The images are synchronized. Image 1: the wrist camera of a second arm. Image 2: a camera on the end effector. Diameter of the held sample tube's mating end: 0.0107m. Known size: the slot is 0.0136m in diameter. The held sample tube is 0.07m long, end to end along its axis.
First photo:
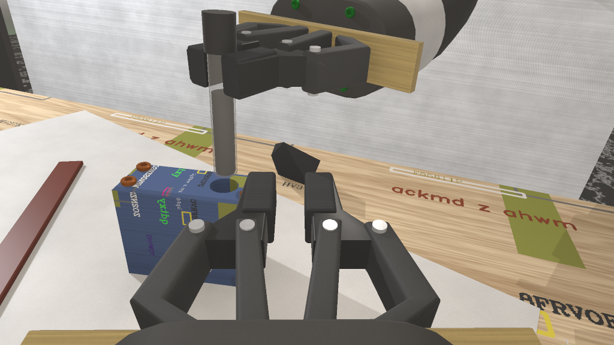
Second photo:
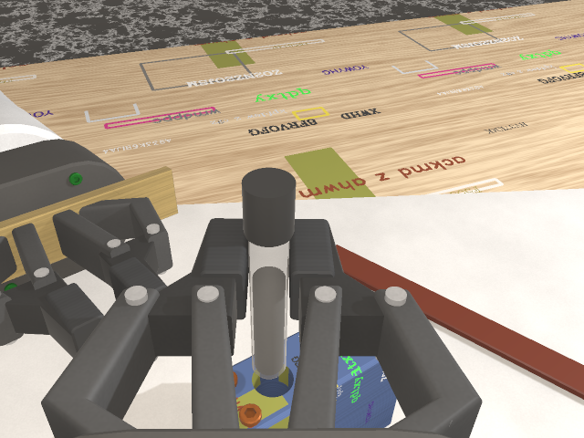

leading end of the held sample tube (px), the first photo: (225, 173)
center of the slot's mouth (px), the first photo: (224, 185)
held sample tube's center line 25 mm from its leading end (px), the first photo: (223, 122)
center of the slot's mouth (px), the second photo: (272, 379)
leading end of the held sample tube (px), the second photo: (269, 366)
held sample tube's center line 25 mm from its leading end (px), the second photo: (269, 312)
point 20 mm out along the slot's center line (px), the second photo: (272, 338)
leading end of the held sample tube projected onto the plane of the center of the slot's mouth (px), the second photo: (269, 379)
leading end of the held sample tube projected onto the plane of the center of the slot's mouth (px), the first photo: (226, 186)
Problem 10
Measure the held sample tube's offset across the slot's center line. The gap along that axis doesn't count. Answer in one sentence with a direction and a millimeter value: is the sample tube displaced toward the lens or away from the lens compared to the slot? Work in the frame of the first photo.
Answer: It is displaced 0.7 mm toward the lens.
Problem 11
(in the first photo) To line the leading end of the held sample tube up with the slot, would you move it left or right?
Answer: left
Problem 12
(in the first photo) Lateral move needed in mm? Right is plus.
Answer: -1.0 mm
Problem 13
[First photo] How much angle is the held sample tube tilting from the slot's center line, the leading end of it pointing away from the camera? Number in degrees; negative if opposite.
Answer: 0
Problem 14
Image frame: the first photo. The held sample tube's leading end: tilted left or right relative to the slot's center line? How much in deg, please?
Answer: 0 degrees
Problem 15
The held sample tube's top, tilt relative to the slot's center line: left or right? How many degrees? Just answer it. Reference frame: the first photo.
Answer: 0 degrees
